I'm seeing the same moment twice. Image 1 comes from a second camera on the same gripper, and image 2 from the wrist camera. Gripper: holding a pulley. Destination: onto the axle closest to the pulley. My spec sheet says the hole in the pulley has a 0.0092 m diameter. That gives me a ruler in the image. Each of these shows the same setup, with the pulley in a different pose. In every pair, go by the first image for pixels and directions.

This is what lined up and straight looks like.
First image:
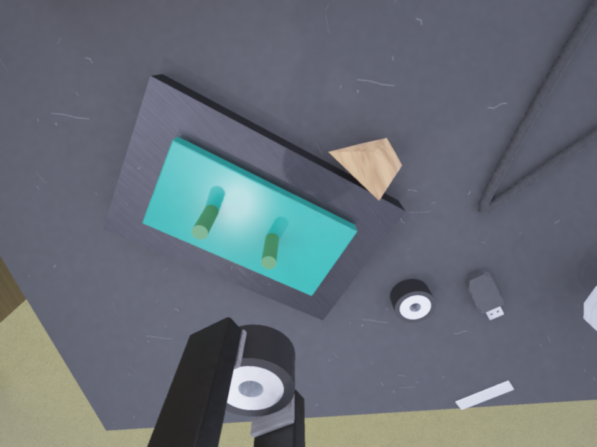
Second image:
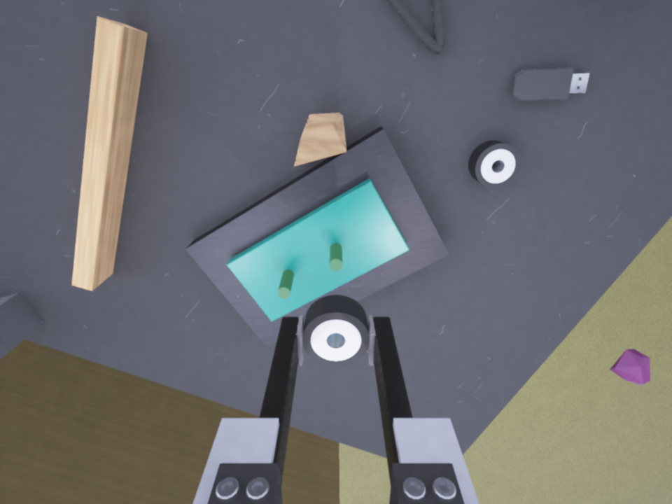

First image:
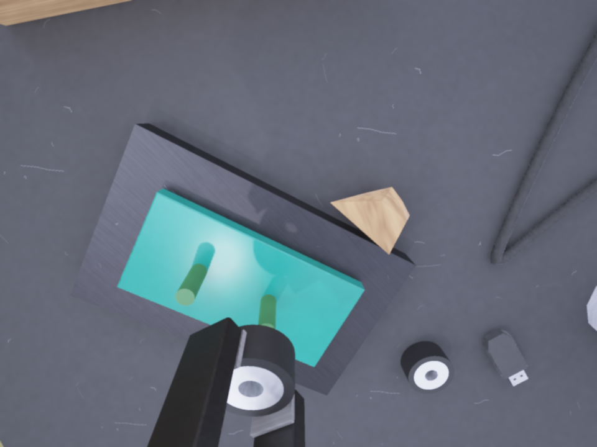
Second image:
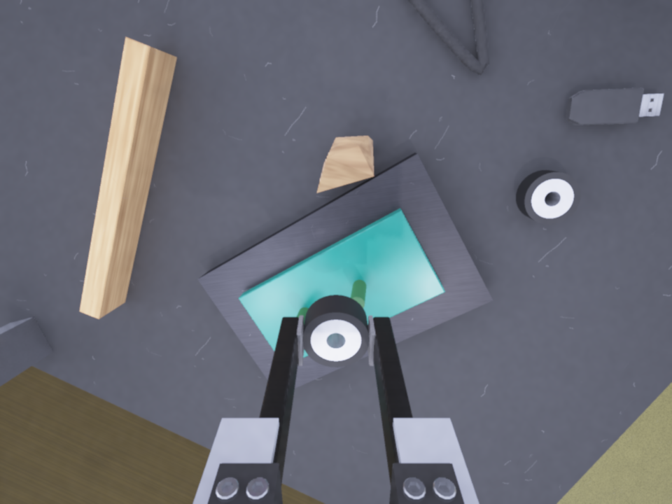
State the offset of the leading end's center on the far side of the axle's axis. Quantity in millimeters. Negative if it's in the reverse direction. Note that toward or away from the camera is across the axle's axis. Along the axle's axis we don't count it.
-8.8
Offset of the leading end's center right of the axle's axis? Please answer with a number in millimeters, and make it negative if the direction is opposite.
-3.7
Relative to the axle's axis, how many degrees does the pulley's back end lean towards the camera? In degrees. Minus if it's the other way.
-10
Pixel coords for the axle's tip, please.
(266, 331)
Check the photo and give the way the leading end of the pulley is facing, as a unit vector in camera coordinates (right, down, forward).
[0.00, -0.46, 0.89]
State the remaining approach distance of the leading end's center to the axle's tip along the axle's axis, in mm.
26.4 mm
